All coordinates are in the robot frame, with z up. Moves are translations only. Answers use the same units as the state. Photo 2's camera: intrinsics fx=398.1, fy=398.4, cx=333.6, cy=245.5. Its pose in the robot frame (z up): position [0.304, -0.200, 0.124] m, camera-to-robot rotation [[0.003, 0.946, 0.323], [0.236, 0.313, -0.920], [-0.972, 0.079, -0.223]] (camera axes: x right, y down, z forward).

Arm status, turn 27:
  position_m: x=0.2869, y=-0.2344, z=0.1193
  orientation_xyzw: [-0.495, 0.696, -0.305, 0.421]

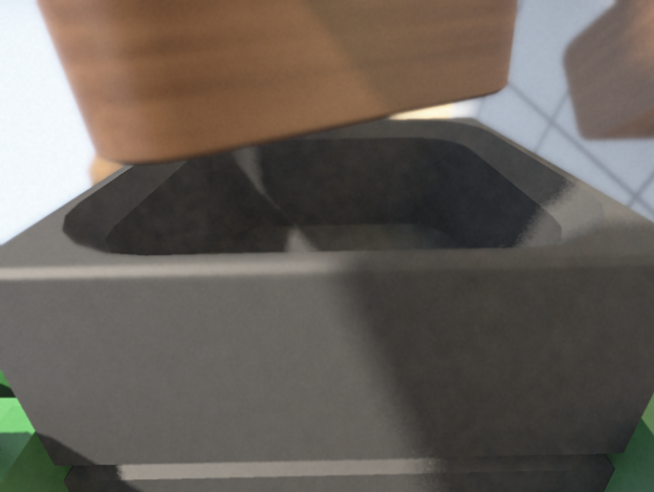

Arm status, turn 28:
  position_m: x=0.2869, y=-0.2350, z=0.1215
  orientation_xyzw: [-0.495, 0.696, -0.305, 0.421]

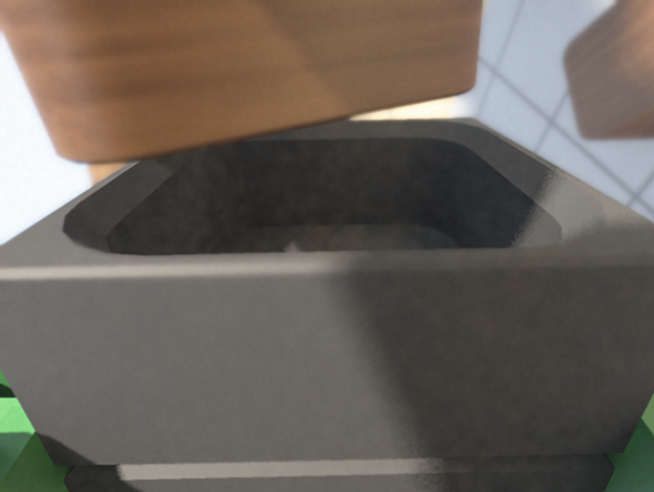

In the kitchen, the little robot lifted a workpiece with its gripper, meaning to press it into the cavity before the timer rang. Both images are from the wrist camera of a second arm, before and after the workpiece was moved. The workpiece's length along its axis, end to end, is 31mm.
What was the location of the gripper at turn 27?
x=0.2869, y=-0.2344, z=0.1193
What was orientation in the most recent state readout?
[-0.495, 0.696, -0.305, 0.421]
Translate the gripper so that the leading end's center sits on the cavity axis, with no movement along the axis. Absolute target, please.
x=0.2868, y=-0.2332, z=0.1148
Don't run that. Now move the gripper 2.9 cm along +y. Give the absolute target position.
x=0.2869, y=-0.2060, z=0.1215
